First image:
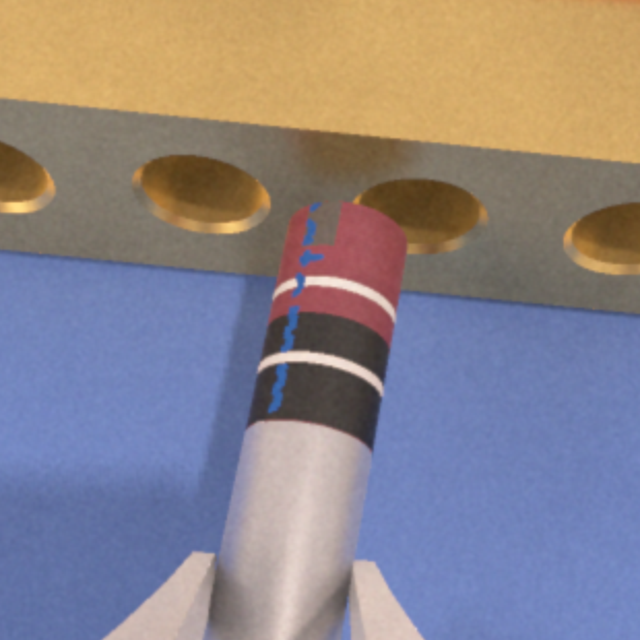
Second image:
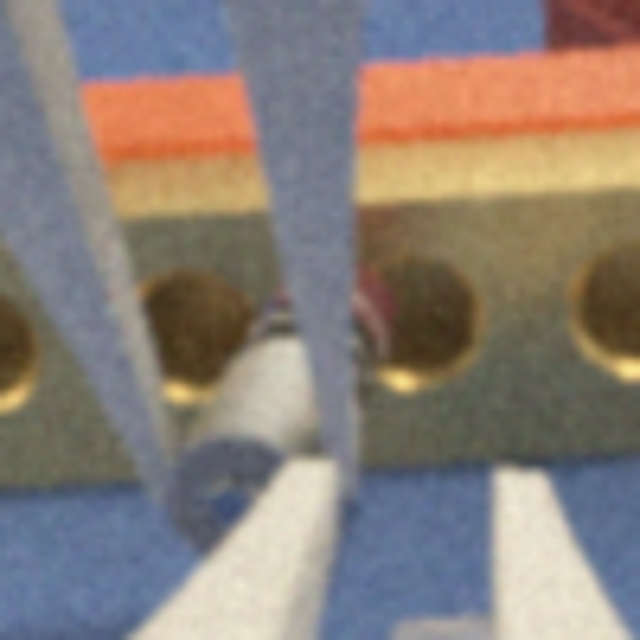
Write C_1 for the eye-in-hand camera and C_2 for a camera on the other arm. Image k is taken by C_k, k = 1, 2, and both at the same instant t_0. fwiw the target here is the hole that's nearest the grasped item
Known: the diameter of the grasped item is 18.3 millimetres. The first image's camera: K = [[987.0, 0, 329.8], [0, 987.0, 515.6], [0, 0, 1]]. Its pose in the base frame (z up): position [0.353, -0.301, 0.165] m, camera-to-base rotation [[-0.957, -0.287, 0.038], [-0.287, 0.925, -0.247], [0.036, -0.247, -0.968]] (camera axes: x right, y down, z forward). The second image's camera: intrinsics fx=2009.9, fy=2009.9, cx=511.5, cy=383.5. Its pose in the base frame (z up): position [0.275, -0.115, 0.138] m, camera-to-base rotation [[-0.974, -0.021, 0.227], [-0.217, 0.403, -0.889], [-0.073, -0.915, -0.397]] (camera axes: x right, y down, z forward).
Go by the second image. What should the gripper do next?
Swing the grasped item's tail end 5° right, pivoting on its tip. Move the grasped item 11.7 mm right and 1.6 mm away from the camera. Then guide it straight in.
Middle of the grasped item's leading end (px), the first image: [348, 235]
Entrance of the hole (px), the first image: [418, 218]
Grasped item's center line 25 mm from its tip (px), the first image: [319, 386]
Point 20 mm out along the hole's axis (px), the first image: [409, 335]
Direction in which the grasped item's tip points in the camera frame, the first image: [0.17, -0.95, 0.27]
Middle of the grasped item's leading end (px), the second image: [336, 313]
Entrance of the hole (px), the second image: [414, 322]
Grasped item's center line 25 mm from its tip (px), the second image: [303, 376]
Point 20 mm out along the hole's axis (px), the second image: [405, 374]
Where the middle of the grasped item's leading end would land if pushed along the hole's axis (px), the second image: [340, 296]
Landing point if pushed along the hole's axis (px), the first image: [352, 194]
